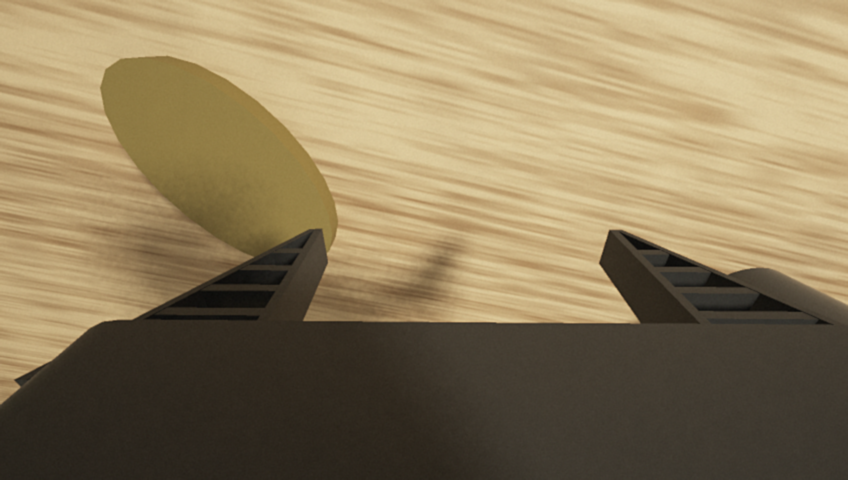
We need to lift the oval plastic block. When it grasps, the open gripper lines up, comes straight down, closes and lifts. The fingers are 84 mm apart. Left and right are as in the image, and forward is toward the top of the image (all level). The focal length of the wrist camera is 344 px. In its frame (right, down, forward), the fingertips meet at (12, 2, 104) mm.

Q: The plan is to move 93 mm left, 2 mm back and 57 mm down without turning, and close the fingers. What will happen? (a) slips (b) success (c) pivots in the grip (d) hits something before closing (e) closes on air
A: b
